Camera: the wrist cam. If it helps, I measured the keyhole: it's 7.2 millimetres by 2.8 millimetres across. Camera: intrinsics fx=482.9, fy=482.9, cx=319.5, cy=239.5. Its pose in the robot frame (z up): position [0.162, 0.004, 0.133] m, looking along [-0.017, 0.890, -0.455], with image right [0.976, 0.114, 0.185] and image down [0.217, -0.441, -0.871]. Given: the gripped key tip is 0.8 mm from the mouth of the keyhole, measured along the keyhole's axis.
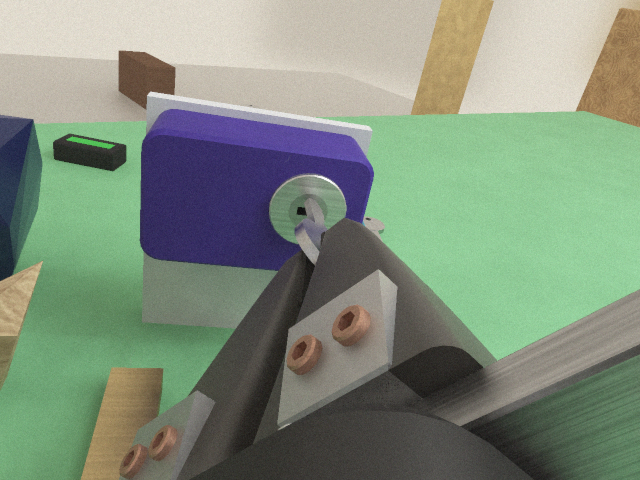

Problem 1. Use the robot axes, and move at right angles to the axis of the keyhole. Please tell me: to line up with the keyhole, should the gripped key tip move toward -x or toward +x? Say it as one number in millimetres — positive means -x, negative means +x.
+1
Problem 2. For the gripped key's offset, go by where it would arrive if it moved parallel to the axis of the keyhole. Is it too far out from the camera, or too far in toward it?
Too far in toward the camera, 3 mm.
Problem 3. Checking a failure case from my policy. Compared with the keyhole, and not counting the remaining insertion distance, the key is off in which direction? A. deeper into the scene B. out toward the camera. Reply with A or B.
B
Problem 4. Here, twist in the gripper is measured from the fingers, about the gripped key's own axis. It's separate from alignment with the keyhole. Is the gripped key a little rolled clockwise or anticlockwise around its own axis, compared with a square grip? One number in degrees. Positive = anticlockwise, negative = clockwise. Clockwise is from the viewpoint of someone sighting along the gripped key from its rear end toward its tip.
0
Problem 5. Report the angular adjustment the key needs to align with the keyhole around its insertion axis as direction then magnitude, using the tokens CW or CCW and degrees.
CCW 36
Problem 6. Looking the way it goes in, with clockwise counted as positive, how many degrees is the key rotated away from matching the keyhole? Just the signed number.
+36
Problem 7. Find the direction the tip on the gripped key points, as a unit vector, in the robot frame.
[-0.24, 0.97, -0.01]
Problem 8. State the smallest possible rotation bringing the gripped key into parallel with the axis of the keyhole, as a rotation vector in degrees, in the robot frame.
[1, 0, 0]
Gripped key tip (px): (312,203)
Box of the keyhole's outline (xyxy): [296, 206, 320, 217]
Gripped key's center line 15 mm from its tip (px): (318,224)
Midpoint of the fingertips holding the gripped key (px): (323,246)
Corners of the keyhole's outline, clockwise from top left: (297,206), (320,209), (318,217), (296,214)
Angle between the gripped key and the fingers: 11°
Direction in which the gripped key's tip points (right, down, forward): [-0.12, -0.47, 0.87]
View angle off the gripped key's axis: 25°
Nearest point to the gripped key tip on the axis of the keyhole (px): (308,213)
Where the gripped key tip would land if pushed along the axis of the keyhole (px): (312,202)
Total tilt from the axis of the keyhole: 1°
